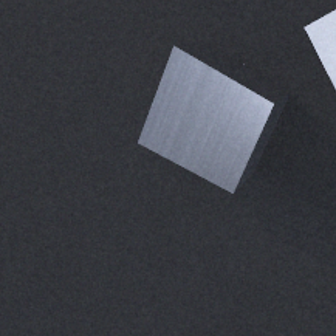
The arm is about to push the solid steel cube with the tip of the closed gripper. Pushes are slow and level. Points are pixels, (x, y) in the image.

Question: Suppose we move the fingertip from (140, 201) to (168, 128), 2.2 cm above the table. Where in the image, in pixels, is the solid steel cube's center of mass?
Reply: (218, 116)

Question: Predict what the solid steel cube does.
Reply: It slides, and turns clockwise by about 20° (seen from above).
